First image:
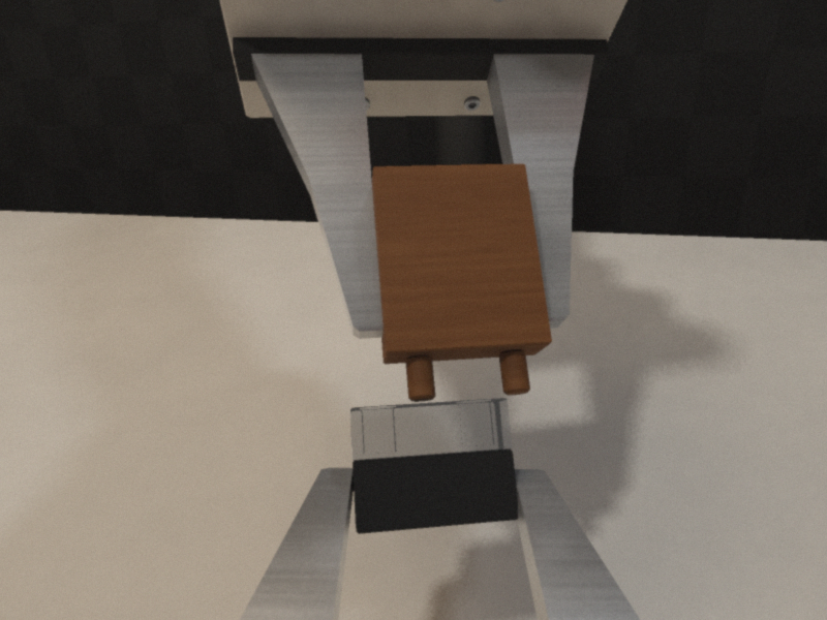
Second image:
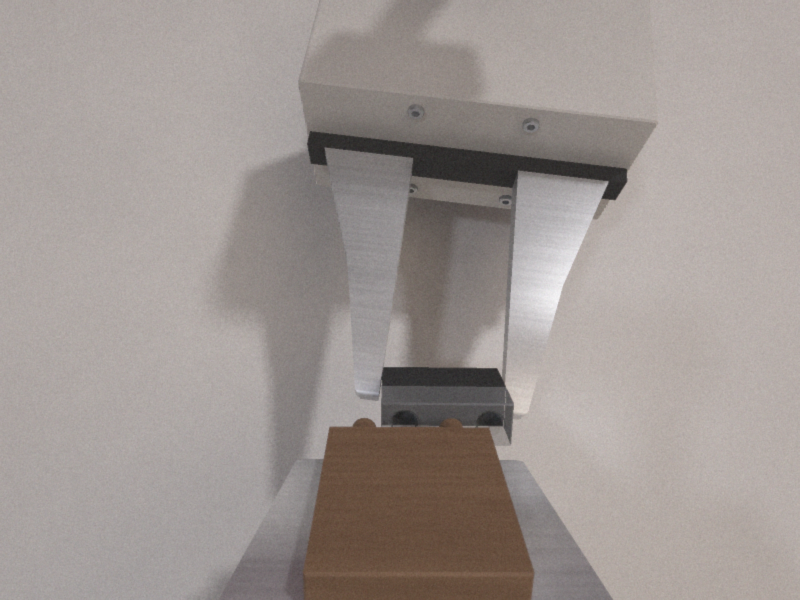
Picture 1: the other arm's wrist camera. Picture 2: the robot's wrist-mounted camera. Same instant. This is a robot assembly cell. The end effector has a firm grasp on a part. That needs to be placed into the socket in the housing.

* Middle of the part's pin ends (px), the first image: (470, 396)
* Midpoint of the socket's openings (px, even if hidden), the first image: (426, 404)
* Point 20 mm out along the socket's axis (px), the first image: (419, 312)
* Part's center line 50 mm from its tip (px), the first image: (447, 186)
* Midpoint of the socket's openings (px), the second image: (447, 425)
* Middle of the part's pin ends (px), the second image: (407, 427)
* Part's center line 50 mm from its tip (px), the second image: (417, 591)
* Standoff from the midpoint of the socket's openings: 1 mm
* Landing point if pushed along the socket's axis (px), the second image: (407, 425)
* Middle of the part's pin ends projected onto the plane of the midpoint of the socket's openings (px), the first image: (470, 401)

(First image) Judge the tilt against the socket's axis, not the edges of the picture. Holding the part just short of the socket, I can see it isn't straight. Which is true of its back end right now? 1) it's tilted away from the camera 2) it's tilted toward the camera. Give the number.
1

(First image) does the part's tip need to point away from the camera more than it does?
yes

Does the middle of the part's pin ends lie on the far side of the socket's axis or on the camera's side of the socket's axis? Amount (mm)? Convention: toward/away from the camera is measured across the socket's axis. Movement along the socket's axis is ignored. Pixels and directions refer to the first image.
Far side, 2 mm

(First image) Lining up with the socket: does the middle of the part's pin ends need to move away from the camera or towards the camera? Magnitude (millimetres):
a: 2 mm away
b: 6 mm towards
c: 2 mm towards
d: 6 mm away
c

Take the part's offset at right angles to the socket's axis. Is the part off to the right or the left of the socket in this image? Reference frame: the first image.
The right

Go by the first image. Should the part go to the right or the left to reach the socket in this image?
The left
